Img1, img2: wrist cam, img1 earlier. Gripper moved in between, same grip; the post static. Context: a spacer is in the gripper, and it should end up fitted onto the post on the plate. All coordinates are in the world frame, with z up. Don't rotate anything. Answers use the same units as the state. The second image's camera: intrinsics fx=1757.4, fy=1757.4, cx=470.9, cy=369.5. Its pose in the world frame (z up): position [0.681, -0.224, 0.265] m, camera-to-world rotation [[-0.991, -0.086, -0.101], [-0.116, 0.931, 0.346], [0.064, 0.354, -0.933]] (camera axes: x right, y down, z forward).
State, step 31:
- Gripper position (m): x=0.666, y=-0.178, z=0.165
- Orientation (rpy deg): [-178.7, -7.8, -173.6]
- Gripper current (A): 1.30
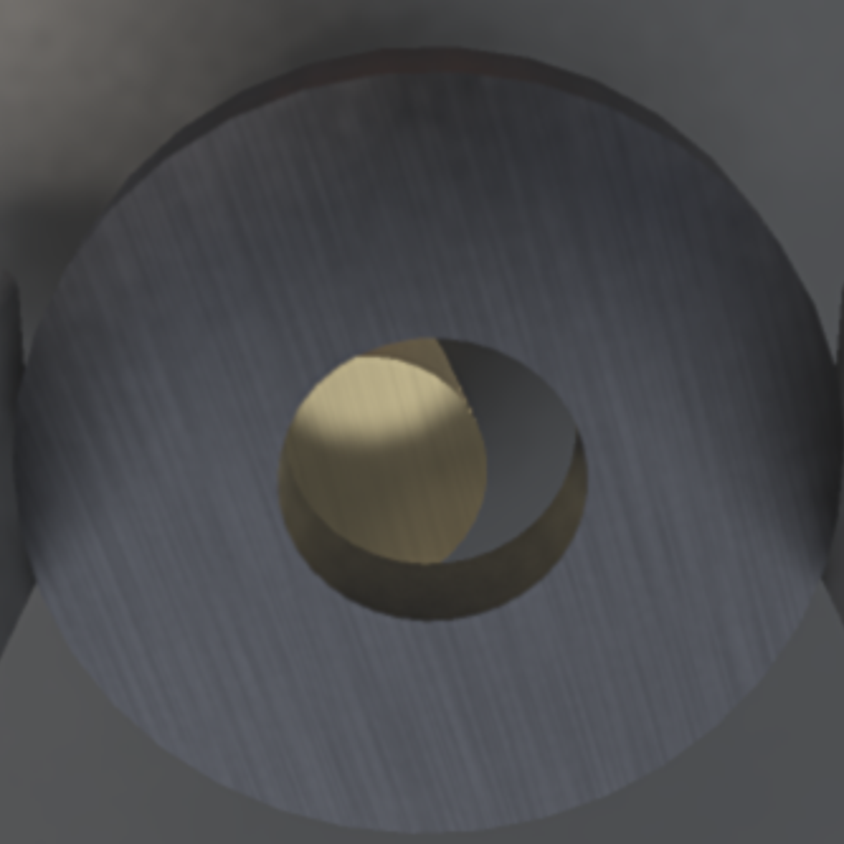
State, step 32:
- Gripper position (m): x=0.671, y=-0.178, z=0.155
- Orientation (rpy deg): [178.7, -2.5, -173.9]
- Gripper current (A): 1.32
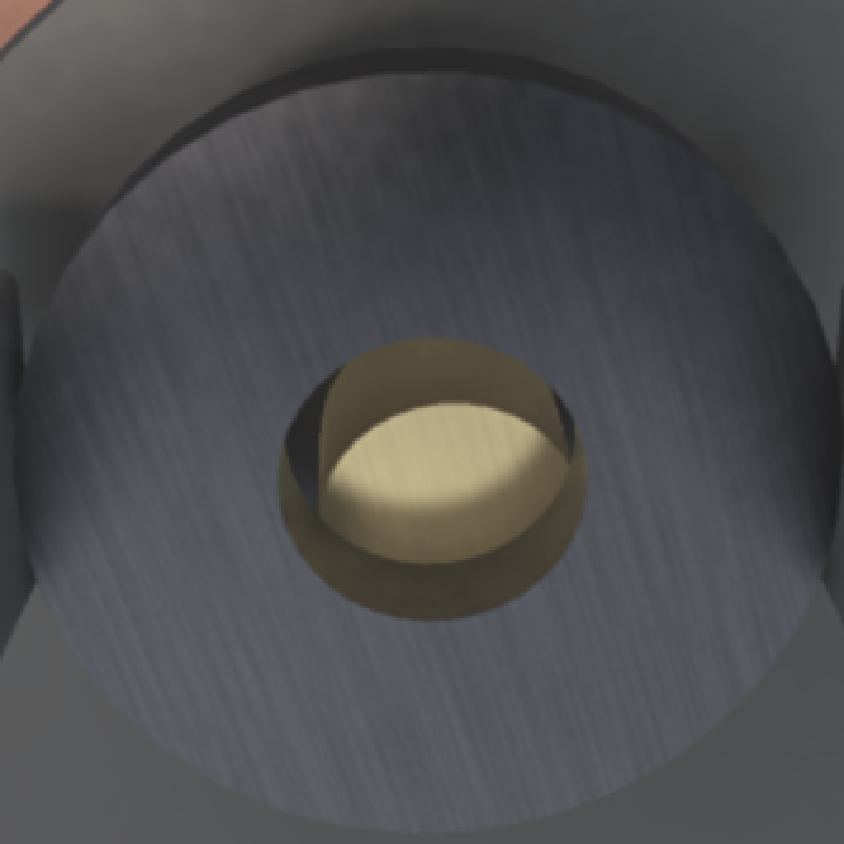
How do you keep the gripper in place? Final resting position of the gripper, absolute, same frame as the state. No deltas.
x=0.671, y=-0.178, z=0.155
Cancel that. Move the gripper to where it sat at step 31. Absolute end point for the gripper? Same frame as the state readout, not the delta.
x=0.666, y=-0.178, z=0.165
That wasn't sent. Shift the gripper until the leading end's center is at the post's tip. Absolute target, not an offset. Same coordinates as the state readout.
x=0.669, y=-0.170, z=0.154
